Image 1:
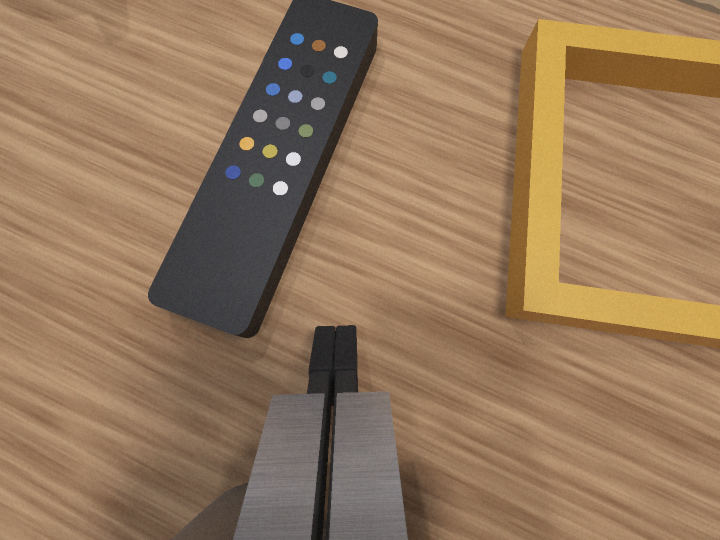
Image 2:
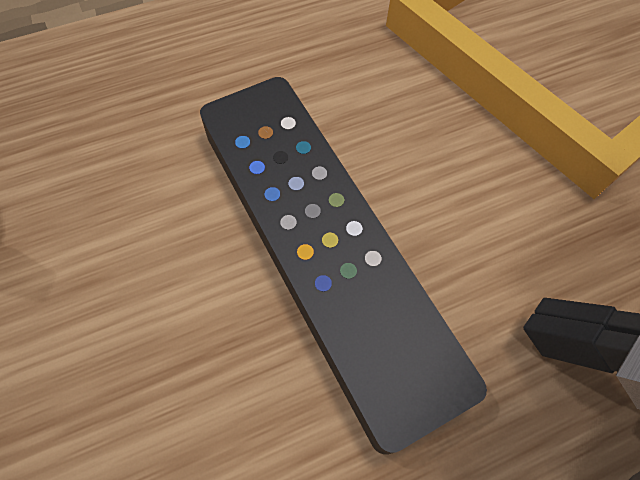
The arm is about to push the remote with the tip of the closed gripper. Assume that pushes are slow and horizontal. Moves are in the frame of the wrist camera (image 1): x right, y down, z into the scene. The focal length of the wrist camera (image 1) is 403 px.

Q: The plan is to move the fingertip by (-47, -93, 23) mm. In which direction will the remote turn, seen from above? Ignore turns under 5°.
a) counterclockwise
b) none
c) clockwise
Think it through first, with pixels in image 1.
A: The push goes from (336, 343) to (245, 147).
In image 1, it goes mostly up.
The center of mass is at (277, 154).
The push's line passes left of the center of mass.
Pushing up, left of the center of mass, turns it clockwise.
Answer: c

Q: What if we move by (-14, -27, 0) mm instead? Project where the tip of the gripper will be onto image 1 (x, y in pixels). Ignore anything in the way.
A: (304, 281)

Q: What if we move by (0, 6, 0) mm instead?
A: (336, 357)
